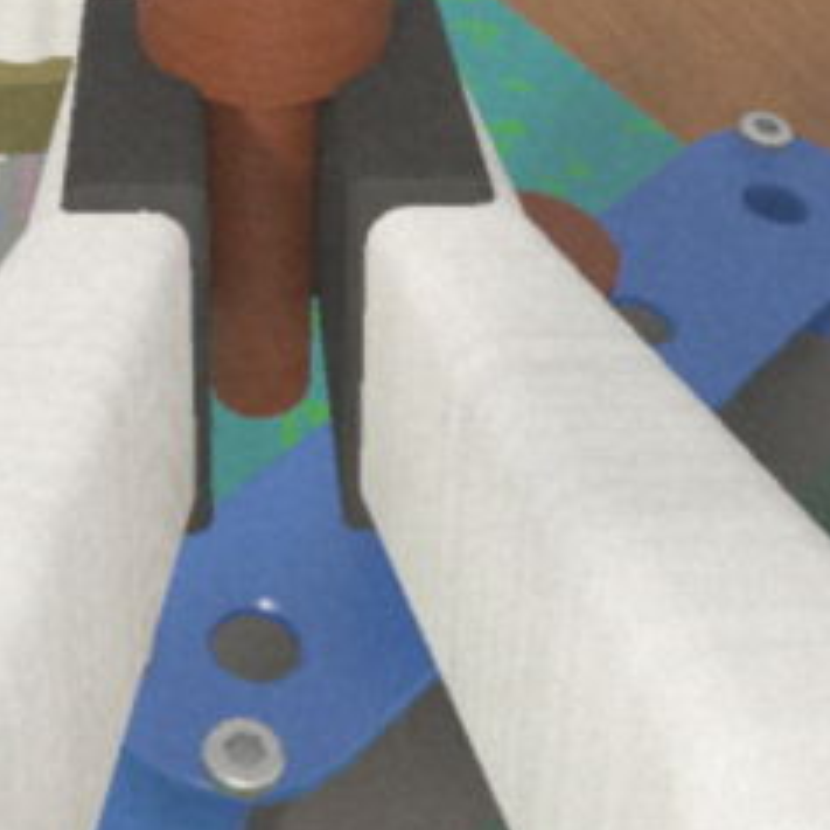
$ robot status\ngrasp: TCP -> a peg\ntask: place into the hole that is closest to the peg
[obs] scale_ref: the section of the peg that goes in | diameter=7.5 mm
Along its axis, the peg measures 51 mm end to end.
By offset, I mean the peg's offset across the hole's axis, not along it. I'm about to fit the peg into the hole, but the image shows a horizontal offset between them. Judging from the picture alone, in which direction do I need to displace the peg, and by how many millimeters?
Right, 4 mm.

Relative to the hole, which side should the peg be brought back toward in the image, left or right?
Right

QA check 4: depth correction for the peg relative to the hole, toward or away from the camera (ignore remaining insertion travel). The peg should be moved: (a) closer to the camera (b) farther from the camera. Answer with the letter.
b

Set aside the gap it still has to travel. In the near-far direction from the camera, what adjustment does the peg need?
Move it farther from the camera.

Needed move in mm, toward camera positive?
-5 mm

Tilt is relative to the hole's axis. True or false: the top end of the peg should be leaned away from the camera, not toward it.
True

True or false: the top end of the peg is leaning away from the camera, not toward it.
False

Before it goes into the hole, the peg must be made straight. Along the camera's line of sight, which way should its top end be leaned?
Away from the camera

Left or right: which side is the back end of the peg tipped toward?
Left

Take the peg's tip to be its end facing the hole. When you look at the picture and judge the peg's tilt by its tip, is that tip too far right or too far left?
The tip is too far right.
